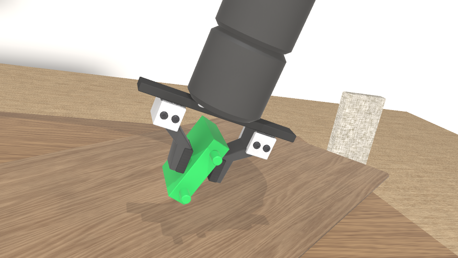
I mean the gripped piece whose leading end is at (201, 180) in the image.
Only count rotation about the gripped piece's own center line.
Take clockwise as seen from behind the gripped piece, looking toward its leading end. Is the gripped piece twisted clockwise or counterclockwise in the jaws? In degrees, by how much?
15° counterclockwise

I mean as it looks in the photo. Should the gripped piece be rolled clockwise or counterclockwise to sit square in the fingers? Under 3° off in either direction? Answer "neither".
counterclockwise

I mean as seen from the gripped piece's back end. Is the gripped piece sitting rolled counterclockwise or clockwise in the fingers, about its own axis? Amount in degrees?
15° counterclockwise
